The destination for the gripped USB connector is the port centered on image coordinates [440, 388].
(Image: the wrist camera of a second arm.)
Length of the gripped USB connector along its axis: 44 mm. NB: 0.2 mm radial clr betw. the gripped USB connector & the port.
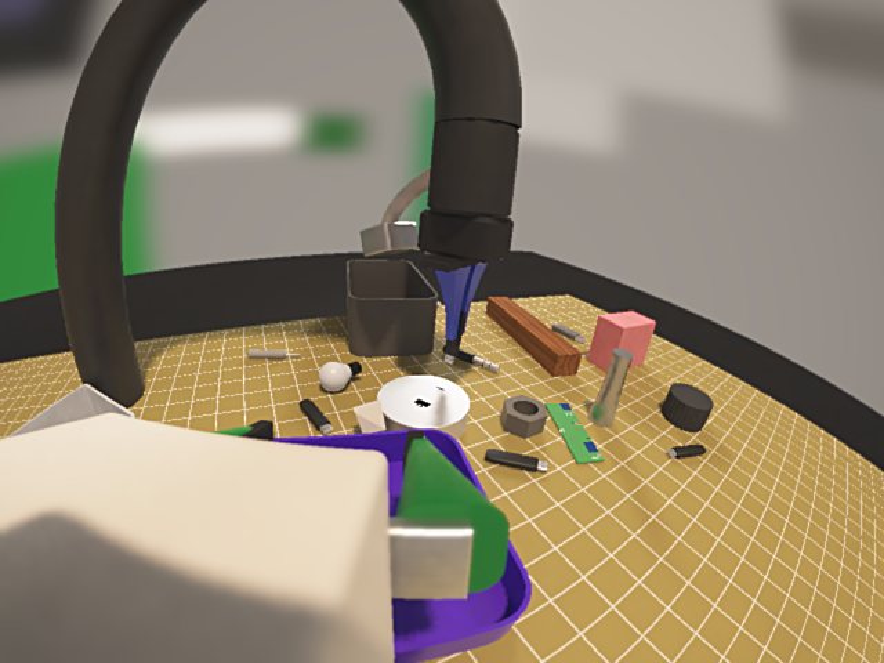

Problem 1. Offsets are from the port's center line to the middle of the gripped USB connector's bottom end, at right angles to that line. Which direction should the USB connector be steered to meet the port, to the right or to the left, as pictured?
It should be steered to the left.
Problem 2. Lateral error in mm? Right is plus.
3.8 mm
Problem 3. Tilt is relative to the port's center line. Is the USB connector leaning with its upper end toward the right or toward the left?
Its upper end is leaning toward the right.
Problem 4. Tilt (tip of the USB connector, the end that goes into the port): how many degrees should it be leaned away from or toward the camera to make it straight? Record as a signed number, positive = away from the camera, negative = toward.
8°
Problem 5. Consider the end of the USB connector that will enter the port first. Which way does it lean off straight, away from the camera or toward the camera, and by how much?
Toward the camera, 8°
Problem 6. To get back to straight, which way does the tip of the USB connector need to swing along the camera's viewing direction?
Away from the camera
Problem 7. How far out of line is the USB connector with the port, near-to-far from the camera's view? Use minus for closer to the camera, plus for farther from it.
+21.0 mm
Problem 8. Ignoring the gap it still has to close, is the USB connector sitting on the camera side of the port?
No
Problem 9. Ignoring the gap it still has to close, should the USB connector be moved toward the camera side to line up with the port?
Yes
